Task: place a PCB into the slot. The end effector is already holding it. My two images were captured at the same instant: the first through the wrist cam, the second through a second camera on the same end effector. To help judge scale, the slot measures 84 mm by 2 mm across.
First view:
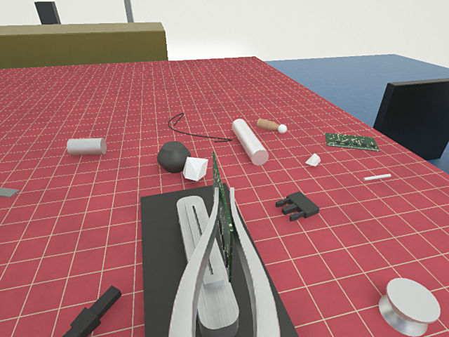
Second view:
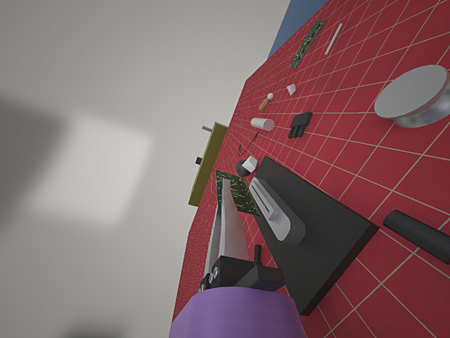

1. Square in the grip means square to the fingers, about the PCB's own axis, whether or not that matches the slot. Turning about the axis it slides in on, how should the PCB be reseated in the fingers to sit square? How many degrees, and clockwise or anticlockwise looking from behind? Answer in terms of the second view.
8.9 degrees clockwise
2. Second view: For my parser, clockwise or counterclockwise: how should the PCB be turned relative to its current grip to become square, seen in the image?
clockwise
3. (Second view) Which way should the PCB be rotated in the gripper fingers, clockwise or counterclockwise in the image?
Clockwise
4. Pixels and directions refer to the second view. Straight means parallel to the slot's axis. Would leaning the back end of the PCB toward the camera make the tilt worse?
Yes
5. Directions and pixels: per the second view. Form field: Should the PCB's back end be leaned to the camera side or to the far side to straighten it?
The back end should be leaned 1.5° to the far side.
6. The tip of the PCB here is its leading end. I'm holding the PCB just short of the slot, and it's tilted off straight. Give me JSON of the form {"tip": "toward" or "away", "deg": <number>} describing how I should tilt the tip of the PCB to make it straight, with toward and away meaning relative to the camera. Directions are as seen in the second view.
{"tip": "toward", "deg": 1.5}
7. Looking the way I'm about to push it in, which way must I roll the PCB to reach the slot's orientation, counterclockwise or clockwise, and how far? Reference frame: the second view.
Counterclockwise, 6.8°.
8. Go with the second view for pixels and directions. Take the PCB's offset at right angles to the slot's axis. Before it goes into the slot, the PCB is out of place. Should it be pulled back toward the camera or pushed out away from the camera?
Pushed out
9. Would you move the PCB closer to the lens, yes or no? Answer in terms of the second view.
No
